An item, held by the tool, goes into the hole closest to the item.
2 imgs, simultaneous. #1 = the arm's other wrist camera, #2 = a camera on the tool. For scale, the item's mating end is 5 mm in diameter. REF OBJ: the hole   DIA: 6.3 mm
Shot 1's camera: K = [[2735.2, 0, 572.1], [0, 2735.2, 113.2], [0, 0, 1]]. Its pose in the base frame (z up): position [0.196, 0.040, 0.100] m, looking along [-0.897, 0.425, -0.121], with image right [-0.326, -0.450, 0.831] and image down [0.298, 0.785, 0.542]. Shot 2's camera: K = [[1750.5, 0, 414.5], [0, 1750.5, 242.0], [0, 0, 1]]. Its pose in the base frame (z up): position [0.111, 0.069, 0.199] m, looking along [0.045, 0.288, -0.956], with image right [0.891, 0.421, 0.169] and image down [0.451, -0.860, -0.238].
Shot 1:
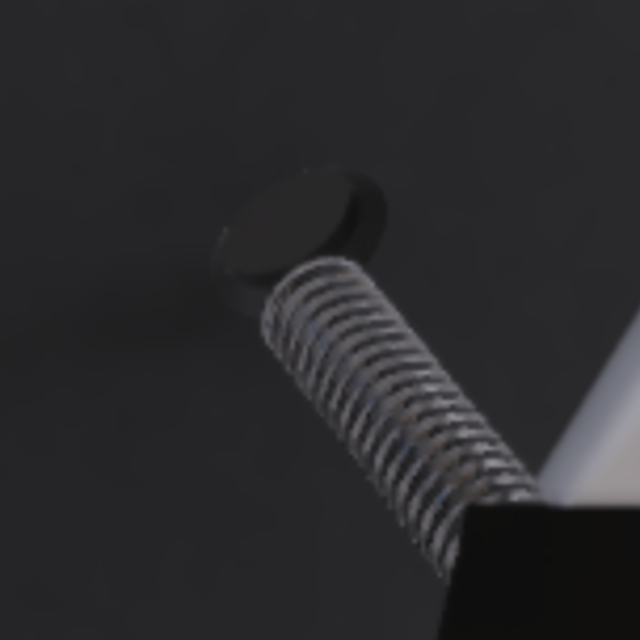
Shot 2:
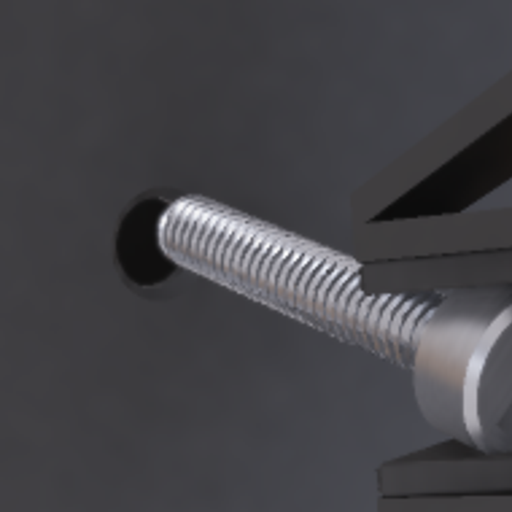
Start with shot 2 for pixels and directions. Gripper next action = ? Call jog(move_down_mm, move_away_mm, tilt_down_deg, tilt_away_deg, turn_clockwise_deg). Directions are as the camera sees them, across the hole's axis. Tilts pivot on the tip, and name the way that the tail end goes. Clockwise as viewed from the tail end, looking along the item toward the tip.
jog(1.3, -0.4, -9, -2, 0)
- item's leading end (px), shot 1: [313, 304]
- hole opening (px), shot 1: [300, 243]
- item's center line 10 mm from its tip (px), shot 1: [422, 443]
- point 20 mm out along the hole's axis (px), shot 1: [537, 591]
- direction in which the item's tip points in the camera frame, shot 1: [-0.48, -0.48, 0.73]
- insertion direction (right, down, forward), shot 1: [-0.49, -0.60, 0.63]
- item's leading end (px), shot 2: [187, 228]
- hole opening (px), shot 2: [161, 243]
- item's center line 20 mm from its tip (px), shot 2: [367, 307]
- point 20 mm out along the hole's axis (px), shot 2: [339, 270]
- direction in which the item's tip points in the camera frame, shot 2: [-0.64, -0.24, 0.73]
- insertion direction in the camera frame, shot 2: [-0.65, -0.08, 0.76]
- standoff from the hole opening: 2.2 mm
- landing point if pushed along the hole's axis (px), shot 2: [169, 226]
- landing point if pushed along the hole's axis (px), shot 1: [290, 269]
